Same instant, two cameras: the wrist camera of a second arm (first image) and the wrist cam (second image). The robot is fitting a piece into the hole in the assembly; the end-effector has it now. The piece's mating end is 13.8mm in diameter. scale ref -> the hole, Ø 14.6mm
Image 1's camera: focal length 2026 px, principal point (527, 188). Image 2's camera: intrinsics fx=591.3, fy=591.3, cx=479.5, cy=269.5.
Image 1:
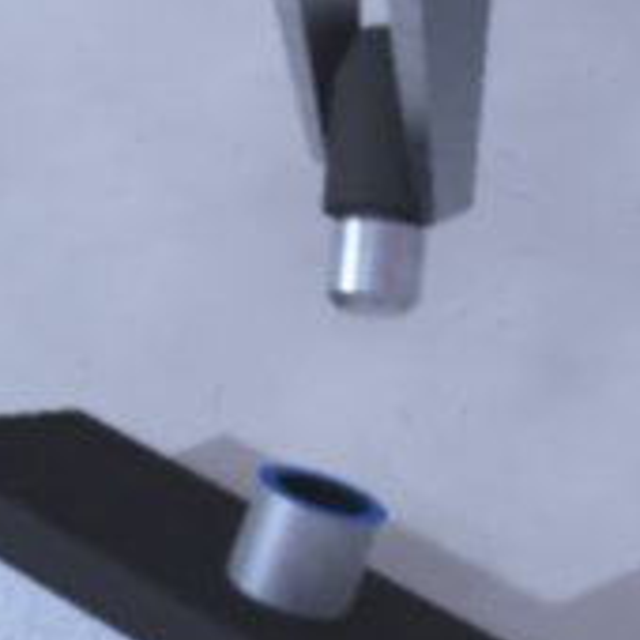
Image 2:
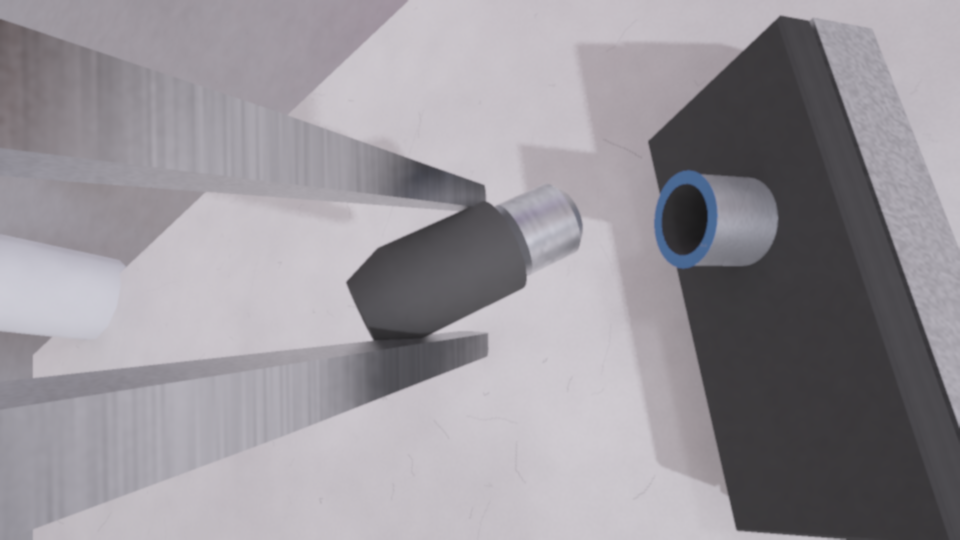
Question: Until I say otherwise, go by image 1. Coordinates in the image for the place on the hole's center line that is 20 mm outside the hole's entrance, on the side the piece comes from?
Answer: (369, 366)
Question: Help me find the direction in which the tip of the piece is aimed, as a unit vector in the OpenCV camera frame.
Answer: [-0.08, 0.97, -0.22]
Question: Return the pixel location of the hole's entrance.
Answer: (323, 493)
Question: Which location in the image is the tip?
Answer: (371, 312)
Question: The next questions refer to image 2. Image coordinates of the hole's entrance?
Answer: (683, 219)
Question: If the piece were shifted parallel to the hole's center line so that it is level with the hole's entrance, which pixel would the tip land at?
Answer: (693, 219)
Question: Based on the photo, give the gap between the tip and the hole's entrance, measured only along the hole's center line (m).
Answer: 0.0278 m
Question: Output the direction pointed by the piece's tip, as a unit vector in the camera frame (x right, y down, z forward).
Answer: [0.87, -0.42, 0.25]
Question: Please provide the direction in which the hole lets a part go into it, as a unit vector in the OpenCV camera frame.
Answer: [0.95, 0.00, 0.32]
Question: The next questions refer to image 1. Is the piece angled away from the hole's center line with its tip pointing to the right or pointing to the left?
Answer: Right
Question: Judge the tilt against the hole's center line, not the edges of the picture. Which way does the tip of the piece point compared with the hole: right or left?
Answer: Right
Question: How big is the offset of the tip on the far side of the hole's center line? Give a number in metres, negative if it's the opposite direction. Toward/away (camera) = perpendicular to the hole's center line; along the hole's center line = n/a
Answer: -0.0020
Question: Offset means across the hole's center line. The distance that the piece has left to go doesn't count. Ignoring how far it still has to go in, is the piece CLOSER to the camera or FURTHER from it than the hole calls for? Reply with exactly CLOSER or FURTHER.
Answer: CLOSER
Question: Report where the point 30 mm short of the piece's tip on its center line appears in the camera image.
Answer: (390, 108)
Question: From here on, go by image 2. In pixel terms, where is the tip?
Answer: (567, 214)
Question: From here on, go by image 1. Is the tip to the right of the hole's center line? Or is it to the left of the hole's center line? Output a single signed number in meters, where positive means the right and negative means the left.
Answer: -0.0024
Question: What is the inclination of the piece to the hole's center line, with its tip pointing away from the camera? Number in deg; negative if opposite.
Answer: -21
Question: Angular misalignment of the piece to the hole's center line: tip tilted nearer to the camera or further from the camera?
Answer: Nearer
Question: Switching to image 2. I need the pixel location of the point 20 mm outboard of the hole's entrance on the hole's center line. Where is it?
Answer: (596, 216)
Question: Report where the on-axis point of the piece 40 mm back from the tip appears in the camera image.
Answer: (366, 309)
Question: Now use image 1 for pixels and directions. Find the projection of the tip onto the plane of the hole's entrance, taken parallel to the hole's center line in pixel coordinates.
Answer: (306, 492)
